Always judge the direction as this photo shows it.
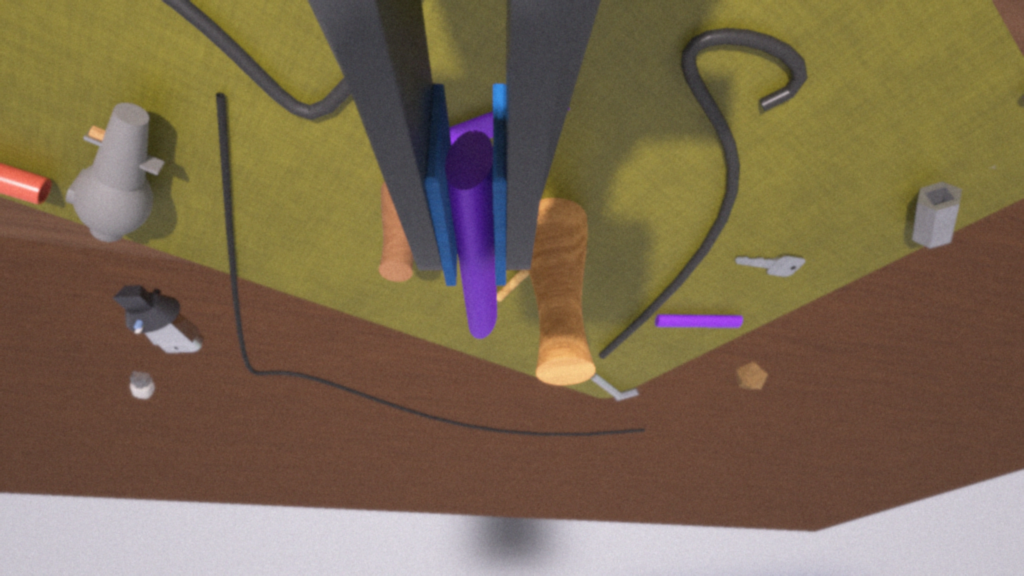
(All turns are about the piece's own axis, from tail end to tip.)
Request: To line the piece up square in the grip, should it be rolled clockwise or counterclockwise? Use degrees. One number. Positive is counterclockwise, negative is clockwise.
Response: +11
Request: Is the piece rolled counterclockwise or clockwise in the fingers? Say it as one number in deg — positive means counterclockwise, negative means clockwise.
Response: -11
